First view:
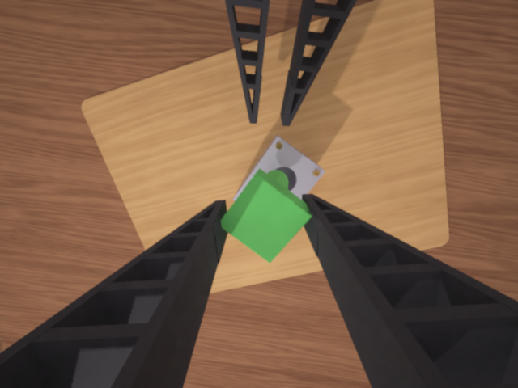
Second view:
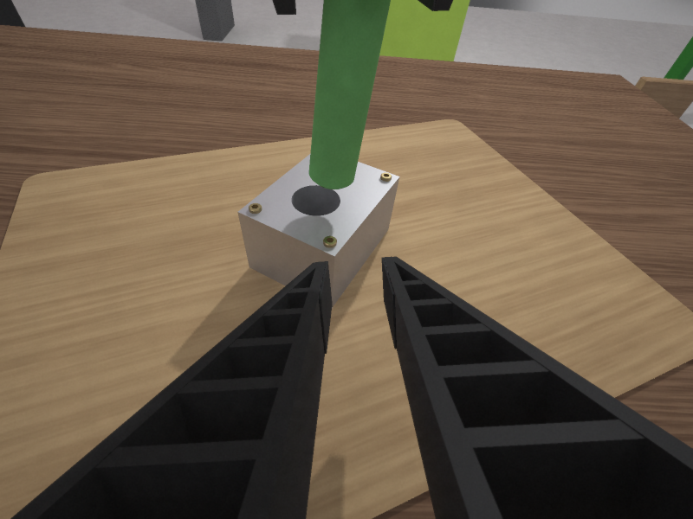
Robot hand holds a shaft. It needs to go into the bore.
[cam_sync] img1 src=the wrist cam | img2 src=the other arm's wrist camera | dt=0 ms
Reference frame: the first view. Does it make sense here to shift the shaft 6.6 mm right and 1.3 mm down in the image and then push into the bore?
Not yet. Tilt the shaft's tail end 5° right, pivoting on its tip. Then make that move, and guide it straight in.

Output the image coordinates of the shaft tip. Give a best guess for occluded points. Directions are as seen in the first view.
x=275, y=181

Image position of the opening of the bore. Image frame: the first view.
x=283, y=180

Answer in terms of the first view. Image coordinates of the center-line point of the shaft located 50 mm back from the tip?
x=270, y=198

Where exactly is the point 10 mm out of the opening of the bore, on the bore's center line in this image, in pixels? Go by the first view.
x=283, y=182

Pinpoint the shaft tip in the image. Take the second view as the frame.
x=331, y=178

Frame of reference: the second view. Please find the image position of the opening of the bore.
x=316, y=199

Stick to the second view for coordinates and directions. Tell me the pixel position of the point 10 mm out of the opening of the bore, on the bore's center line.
x=316, y=182

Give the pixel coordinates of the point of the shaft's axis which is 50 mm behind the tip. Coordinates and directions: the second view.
x=349, y=55

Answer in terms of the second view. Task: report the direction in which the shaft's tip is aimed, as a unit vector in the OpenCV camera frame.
[-0.15, 0.66, 0.74]

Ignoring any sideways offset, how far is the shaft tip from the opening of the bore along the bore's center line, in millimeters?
13.0 mm

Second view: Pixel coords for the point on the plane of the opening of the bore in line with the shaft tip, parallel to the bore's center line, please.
x=330, y=201

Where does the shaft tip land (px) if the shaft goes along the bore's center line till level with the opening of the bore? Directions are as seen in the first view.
x=275, y=178
